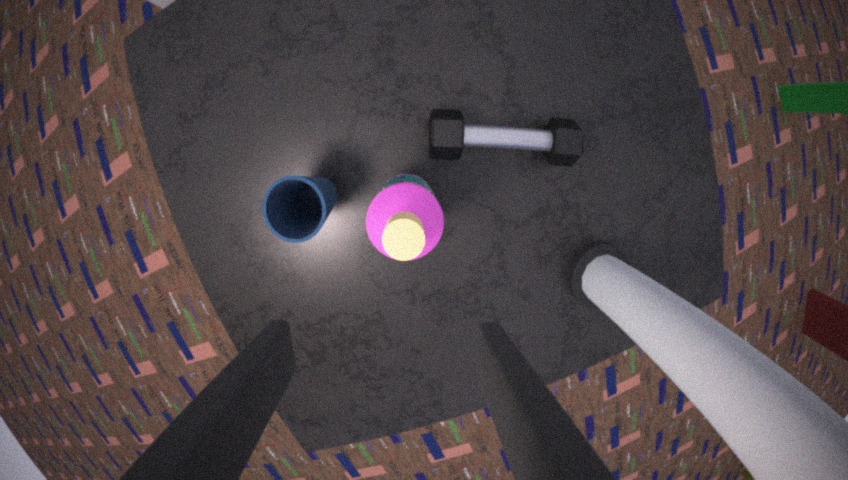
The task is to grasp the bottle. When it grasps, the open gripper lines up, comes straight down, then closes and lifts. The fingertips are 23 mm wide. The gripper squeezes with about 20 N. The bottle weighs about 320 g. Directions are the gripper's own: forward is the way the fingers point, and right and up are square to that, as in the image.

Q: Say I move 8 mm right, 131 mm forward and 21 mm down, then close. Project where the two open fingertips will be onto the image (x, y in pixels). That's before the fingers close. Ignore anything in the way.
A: (358, 280) and (455, 280)

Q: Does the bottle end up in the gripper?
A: No.
